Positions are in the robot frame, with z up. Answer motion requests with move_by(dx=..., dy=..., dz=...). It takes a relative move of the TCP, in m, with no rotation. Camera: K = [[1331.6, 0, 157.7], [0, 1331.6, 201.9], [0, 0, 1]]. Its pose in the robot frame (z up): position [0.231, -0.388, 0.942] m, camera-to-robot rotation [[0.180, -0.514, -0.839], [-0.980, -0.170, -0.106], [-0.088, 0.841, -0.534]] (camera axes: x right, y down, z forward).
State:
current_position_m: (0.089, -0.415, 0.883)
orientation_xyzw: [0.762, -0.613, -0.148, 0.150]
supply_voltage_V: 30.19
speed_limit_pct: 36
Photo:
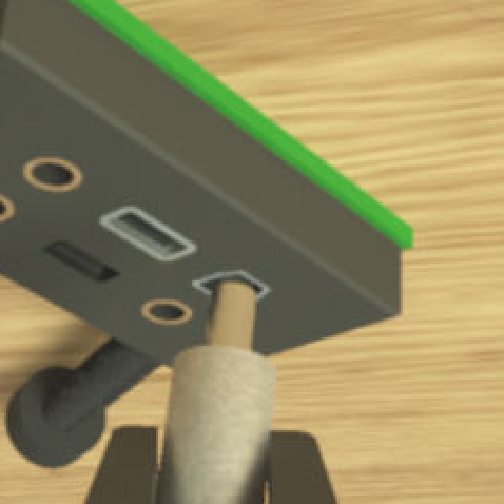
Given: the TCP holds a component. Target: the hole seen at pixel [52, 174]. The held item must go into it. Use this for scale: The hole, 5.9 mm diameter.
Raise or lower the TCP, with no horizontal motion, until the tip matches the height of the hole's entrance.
move_by(dx=0.000, dy=0.000, dz=-0.019)
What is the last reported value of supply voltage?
30.19 V
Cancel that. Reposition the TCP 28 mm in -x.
move_by(dx=-0.028, dy=0.000, dz=0.000)
